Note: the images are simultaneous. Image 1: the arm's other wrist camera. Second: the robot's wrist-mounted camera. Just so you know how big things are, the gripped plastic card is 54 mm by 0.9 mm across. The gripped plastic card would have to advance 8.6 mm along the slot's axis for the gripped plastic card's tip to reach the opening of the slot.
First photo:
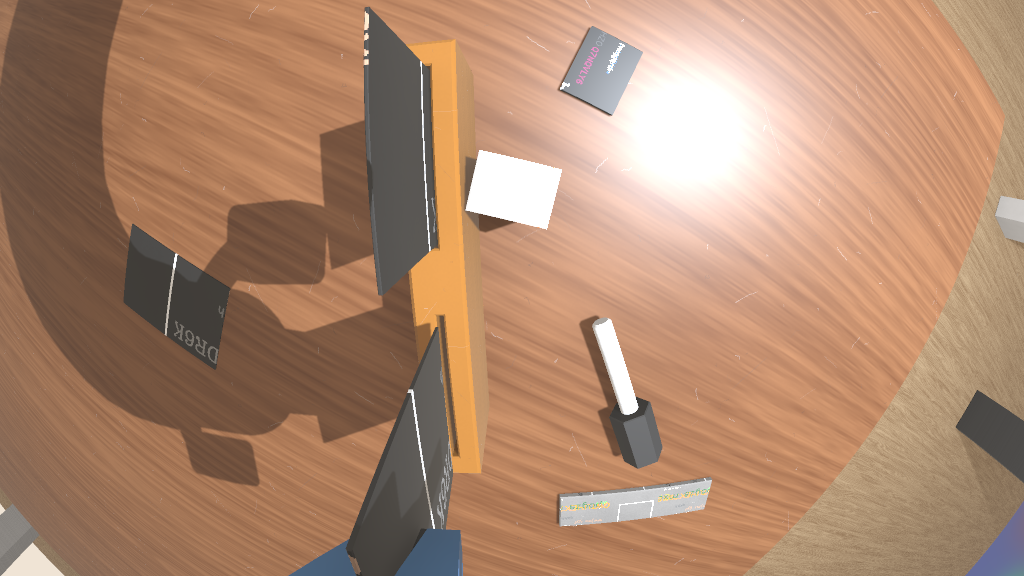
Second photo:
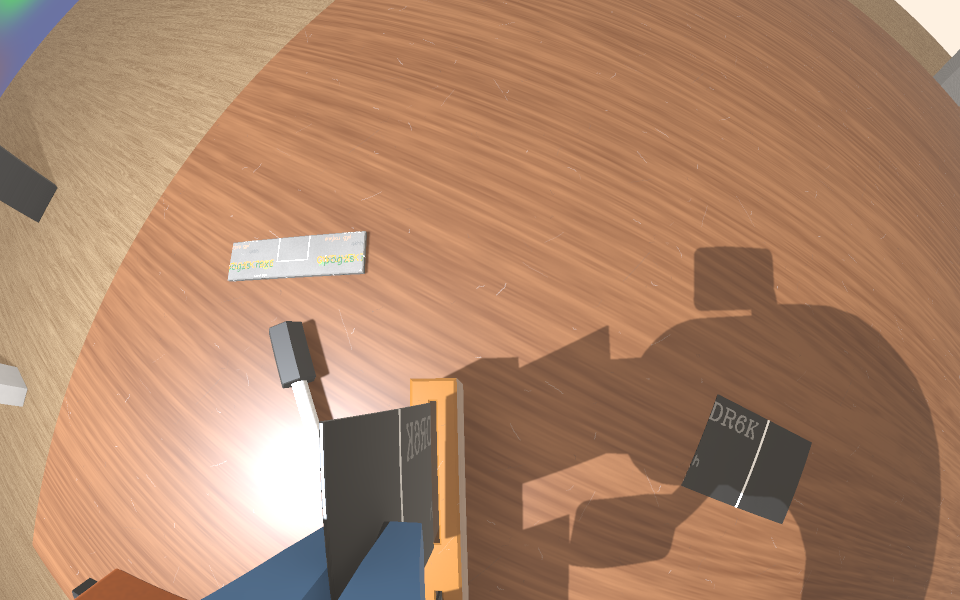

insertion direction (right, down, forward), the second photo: [0.02, 0.27, 0.96]
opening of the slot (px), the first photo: (447, 393)
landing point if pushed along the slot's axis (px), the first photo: (448, 393)
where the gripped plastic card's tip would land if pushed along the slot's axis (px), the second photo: (433, 474)
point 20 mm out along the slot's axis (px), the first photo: (437, 426)

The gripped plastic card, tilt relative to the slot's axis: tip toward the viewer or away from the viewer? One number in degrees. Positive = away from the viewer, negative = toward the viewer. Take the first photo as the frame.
3.3
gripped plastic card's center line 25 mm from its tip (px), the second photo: (415, 496)
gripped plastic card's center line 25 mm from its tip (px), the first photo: (434, 450)
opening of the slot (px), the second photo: (434, 474)
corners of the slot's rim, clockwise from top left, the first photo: (435, 316), (443, 316), (458, 457), (452, 457)
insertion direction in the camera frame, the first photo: [0.01, -0.27, 0.96]
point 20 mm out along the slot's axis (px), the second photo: (426, 484)

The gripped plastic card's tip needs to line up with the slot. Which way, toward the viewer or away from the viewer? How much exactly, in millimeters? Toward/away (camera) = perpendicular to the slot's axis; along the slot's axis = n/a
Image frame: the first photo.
0.1 mm away
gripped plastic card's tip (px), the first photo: (444, 406)
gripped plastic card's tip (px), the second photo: (430, 478)

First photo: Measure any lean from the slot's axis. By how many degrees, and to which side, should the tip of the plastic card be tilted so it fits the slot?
2.0° to the right

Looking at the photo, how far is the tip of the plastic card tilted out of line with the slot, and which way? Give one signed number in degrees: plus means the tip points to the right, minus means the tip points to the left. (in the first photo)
-2.0°
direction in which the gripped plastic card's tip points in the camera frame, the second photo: [0.07, 0.23, 0.97]

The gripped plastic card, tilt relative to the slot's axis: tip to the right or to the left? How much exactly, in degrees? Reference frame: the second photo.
3.0° right

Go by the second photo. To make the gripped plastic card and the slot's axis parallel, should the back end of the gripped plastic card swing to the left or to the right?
right
